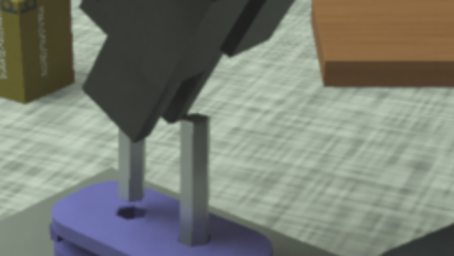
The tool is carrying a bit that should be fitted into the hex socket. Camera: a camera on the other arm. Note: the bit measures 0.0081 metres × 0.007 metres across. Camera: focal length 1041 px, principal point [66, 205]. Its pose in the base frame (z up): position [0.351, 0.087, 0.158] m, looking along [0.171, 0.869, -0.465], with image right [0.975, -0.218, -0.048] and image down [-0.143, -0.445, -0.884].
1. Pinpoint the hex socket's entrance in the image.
[131, 211]
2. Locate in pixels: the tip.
[131, 197]
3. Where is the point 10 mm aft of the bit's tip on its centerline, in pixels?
[132, 164]
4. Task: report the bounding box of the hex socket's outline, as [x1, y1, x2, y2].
[116, 204, 145, 218]
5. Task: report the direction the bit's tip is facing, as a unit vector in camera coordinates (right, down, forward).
[0.01, 0.90, 0.43]
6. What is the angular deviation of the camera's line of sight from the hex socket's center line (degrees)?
61.8
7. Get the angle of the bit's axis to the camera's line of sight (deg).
64.8
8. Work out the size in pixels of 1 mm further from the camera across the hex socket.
1.7
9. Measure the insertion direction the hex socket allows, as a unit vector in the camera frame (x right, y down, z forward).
[0.05, 0.88, 0.47]
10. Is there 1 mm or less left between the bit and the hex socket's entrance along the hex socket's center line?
no
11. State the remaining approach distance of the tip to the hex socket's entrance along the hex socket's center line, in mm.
4.5 mm
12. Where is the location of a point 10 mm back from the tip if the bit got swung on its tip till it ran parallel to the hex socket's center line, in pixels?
[130, 164]
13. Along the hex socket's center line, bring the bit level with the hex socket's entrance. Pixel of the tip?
[131, 211]
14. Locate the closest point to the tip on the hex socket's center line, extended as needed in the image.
[130, 197]
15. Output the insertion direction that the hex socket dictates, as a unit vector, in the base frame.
[0.00, 0.00, -1.00]
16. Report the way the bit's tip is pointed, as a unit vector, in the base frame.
[-0.05, -0.03, -1.00]
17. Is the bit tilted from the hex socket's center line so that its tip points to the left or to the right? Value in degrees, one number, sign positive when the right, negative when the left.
-2.1
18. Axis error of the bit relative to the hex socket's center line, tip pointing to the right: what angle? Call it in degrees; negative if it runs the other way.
-2.1
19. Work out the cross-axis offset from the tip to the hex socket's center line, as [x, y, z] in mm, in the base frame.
[-0.2, -0.1, 0.0]
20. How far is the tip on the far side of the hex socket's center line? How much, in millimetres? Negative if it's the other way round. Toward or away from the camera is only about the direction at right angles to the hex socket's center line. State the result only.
0.2
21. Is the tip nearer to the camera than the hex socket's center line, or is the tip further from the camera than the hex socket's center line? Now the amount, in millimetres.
0.2 mm further
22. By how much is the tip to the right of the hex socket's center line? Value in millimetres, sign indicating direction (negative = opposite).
0.1
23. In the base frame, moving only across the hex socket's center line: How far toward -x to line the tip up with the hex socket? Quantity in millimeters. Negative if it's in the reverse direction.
0.2
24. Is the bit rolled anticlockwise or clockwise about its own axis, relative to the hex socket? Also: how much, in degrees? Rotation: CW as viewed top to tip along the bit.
Hard to tell from this view: probably between 9.0° clockwise and 20.0° anticlockwise. I'd look again from closer, or from another side.
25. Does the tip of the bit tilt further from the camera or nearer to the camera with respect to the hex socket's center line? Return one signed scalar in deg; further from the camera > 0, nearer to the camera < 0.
-2.2
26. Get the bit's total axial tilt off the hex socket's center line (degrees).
3.0
